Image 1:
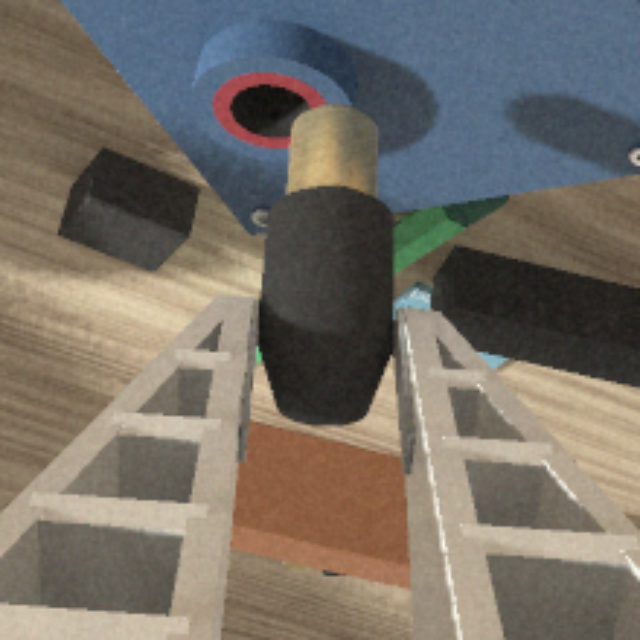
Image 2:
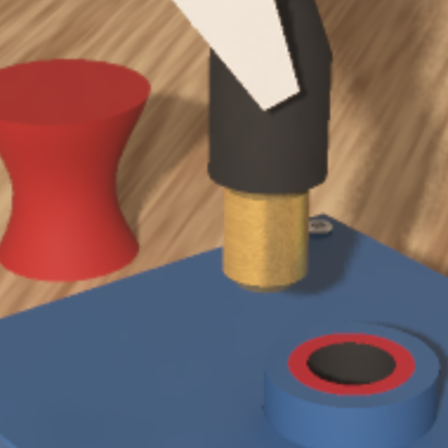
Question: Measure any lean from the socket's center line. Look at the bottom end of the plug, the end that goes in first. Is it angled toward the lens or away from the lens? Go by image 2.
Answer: toward

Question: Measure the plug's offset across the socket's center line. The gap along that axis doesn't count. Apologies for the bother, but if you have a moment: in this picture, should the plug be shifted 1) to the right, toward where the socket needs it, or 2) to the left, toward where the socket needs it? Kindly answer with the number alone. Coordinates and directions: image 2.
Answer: 1

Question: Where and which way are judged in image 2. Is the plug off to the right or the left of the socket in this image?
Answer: The left

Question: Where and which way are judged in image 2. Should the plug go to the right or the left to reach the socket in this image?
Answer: The right

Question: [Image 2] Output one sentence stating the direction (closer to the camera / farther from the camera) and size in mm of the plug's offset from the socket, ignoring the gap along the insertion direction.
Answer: The plug is 6.5 mm farther from the camera.

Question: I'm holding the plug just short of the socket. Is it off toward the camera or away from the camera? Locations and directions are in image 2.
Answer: It's off away from the camera.

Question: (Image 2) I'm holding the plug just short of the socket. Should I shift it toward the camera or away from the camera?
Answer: I should shift it toward the camera.
